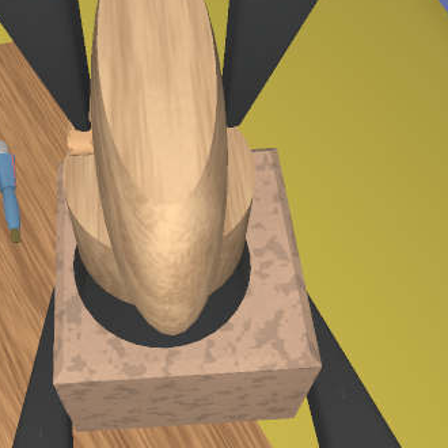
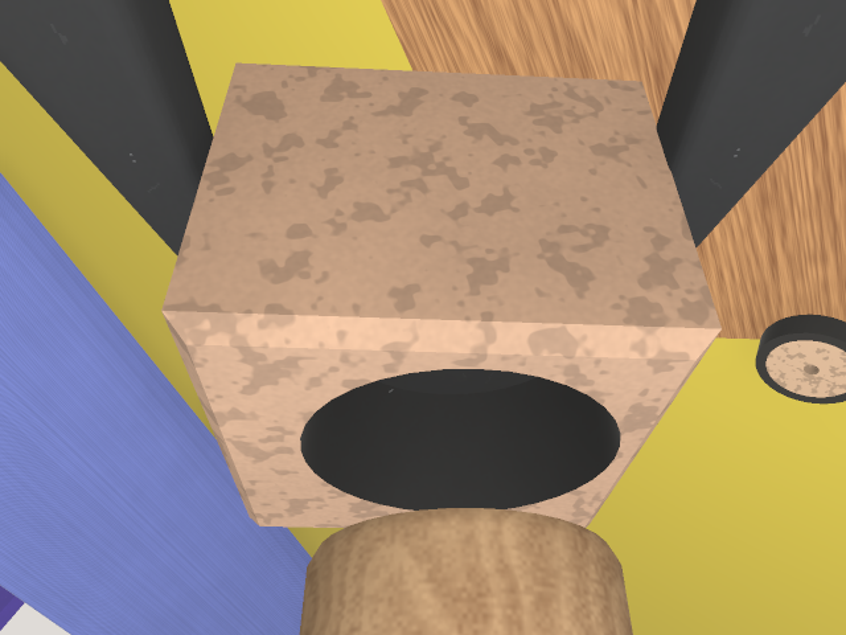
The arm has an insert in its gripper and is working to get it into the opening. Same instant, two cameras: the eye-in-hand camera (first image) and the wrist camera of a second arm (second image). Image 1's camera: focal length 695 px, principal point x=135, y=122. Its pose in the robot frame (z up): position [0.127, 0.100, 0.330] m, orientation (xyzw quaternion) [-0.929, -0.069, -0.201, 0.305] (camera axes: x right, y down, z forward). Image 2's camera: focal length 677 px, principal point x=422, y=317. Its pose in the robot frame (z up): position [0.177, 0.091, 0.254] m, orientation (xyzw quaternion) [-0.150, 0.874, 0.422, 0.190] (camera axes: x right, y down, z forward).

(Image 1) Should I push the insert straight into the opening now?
Yes. It's lined up and straight, so guide it straight in.
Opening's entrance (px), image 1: x=161, y=259
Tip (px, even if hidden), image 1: x=160, y=231
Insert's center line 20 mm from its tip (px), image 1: x=158, y=171
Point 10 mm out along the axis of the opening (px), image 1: x=160, y=235
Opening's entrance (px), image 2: x=459, y=454
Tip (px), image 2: x=462, y=562
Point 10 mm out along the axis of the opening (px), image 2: x=461, y=547
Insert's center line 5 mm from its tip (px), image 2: x=463, y=617
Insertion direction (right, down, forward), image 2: [0.01, -0.80, 0.60]
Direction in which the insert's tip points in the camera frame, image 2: [0.01, -0.80, 0.60]
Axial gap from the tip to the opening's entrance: 11.5 mm
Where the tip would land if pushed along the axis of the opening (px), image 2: x=459, y=454
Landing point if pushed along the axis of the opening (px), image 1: x=161, y=259
